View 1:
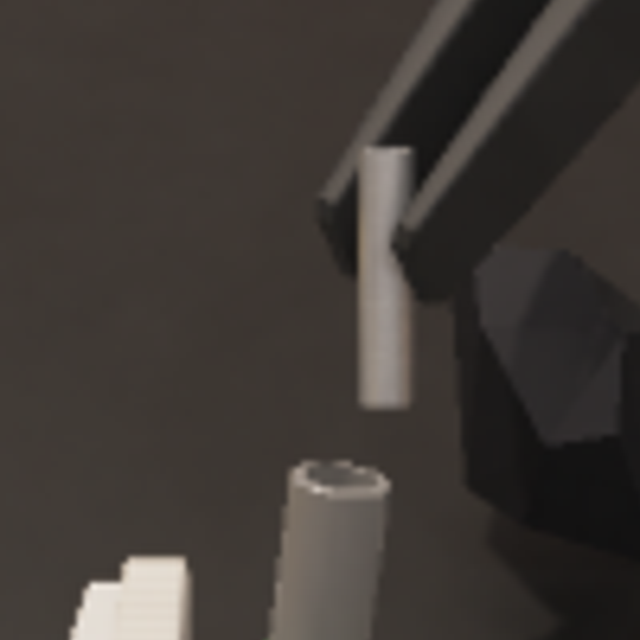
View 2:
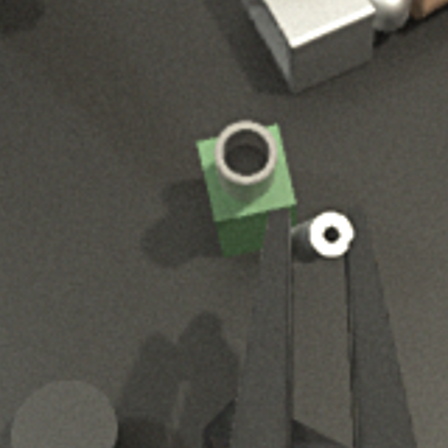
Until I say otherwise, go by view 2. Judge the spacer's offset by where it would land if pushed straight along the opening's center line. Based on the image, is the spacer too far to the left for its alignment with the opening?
No

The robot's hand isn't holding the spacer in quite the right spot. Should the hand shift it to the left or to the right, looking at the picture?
It should shift it to the left.

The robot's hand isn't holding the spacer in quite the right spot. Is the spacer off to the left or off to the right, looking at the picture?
It's off to the right.

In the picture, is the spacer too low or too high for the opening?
It's too low in the picture.

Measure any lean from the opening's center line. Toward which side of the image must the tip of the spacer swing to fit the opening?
Right

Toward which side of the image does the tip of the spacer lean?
Left

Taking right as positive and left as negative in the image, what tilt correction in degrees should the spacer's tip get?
9.4°
